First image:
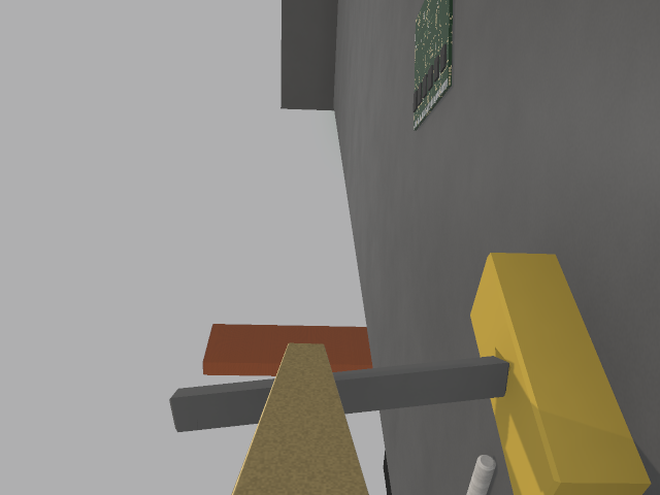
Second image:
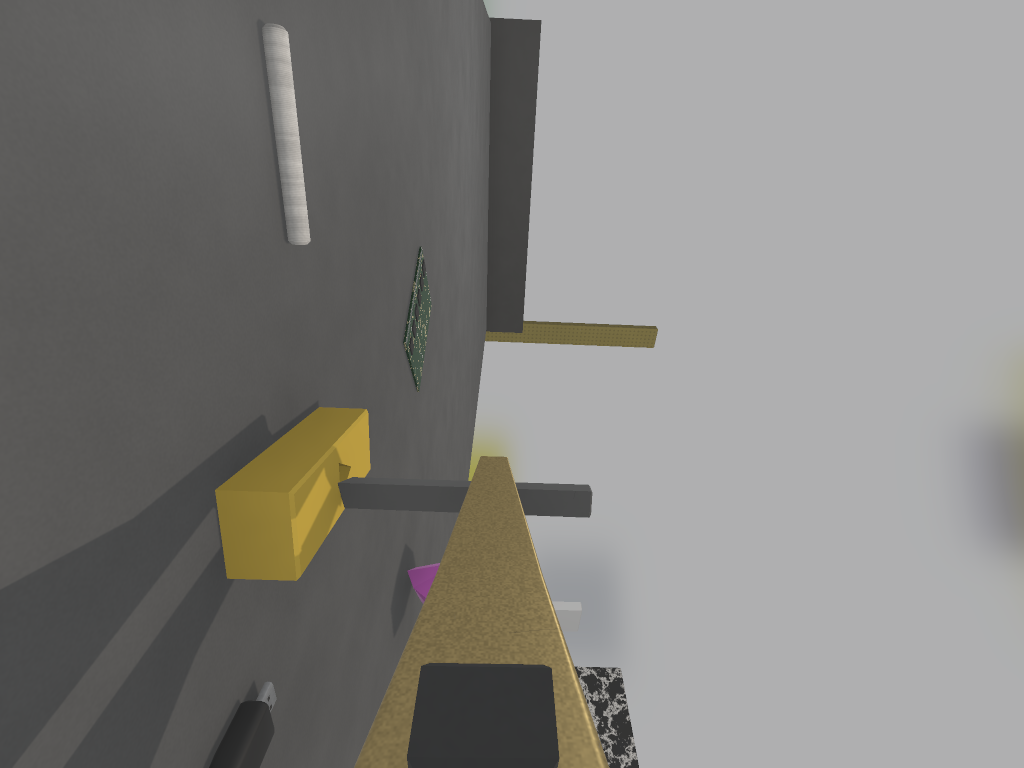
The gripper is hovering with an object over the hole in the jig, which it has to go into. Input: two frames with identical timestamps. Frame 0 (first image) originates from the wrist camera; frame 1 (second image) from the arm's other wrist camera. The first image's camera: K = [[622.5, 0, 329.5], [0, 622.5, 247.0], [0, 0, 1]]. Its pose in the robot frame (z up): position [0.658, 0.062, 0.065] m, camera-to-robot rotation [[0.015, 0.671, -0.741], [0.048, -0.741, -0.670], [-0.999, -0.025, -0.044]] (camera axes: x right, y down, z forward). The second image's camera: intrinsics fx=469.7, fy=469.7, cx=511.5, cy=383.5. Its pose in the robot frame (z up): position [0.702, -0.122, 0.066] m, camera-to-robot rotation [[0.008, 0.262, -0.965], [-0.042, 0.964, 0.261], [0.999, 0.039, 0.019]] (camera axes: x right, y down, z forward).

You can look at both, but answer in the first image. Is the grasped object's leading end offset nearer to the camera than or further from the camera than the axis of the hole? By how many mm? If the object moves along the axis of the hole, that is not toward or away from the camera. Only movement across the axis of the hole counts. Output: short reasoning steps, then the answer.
The first image: tip at (503, 371), hole at (501, 370)
The second image: tip at (343, 489), hole at (343, 476)
Let g be the gap along the axis, d the offset away from the first image's camera, and s the offset downward in the first image
s ≈ 0.1 mm
In the first image it looks -0.5 mm out along the axis: 0.95 g + 0.31 d = -0.5
In the second image it looks 3.8 mm across the axis (down is positive): -0.98 d - 0.17 s = 3.8
Solving: g = 0.7 mm, d = -3.9 mm
So: 3.9 mm nearer

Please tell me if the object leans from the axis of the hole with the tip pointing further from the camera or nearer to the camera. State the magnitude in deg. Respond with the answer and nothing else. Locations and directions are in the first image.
1° further

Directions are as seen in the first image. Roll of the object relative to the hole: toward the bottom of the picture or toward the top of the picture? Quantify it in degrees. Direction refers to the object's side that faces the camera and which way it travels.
13° up
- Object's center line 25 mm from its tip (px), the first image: (395, 382)
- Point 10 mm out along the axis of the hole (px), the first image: (459, 370)
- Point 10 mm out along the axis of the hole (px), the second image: (376, 477)
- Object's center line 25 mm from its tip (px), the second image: (424, 492)
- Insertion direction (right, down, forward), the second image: [-1.00, -0.04, -0.02]
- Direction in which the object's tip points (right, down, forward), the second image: [-1.00, -0.01, 0.10]
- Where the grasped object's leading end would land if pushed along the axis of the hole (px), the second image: (341, 489)
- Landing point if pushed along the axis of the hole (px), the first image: (506, 371)

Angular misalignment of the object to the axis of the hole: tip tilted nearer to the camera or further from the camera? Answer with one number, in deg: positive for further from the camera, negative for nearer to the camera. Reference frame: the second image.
+7

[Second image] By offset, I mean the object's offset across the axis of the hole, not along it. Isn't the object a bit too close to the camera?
Yes

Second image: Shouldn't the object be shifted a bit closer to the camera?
No

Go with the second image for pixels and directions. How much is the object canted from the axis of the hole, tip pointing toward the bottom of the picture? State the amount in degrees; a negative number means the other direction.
0
